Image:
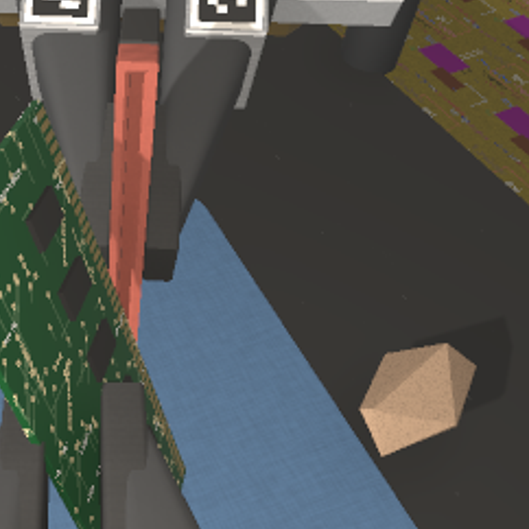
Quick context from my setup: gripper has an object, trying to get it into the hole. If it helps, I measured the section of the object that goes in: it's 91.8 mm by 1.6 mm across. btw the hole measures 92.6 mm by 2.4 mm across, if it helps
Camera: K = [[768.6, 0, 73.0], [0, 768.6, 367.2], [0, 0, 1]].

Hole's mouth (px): [124, 293]
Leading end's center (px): [122, 316]
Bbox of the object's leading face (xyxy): [37, 111, 183, 462]
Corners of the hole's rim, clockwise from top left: [128, 84], [143, 84], [121, 433], [111, 432]
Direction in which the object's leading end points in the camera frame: [0.28, -0.66, 0.69]
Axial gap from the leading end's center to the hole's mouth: 6.9 mm
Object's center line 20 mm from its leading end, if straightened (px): [117, 389]
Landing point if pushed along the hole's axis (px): [124, 293]

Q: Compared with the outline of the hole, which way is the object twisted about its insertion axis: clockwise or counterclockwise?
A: It's twisted counterclockwise.

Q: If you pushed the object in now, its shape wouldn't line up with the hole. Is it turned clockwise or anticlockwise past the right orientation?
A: It's turned anticlockwise past it.

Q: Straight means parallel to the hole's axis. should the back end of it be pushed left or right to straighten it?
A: right

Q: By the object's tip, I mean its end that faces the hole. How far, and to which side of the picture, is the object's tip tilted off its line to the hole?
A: 11° to the right

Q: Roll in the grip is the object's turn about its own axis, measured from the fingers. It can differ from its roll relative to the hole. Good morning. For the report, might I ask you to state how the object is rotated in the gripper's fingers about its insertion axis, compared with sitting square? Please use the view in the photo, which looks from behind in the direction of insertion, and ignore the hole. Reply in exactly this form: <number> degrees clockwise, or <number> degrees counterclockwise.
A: 21 degrees counterclockwise

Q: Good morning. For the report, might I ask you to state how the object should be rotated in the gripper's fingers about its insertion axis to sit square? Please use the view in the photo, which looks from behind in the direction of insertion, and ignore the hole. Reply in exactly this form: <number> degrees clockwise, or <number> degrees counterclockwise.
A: 21 degrees clockwise

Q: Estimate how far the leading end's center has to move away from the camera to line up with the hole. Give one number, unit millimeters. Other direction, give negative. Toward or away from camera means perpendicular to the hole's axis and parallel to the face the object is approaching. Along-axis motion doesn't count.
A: -0.1

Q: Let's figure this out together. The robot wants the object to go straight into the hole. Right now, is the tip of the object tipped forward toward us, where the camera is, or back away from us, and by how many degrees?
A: Back away from us, 2 degrees.

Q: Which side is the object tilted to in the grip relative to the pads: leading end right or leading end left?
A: Right
